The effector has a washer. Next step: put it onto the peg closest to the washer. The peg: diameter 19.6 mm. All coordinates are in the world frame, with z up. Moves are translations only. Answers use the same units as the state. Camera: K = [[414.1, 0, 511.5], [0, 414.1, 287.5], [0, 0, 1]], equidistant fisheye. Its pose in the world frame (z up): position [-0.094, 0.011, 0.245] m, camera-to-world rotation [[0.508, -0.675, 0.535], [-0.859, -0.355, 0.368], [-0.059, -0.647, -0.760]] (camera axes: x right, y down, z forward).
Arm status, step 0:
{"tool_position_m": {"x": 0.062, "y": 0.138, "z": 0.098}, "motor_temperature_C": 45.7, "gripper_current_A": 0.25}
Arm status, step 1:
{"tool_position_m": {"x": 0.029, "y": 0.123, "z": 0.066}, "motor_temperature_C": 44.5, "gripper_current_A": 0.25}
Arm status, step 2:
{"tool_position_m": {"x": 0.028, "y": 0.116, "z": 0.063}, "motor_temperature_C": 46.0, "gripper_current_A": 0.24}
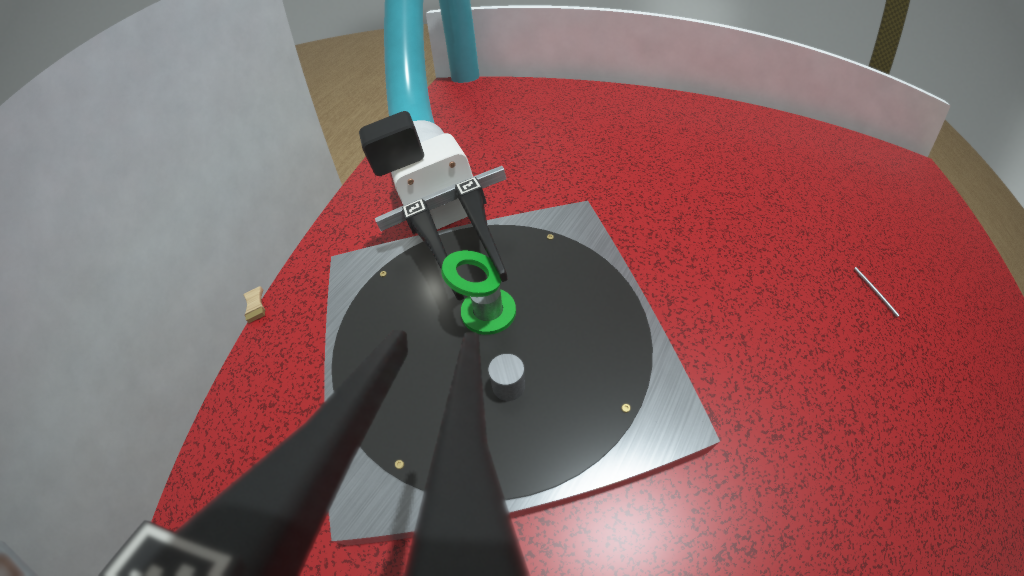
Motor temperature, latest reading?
46.0 C
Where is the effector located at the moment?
{"x": 0.028, "y": 0.116, "z": 0.063}
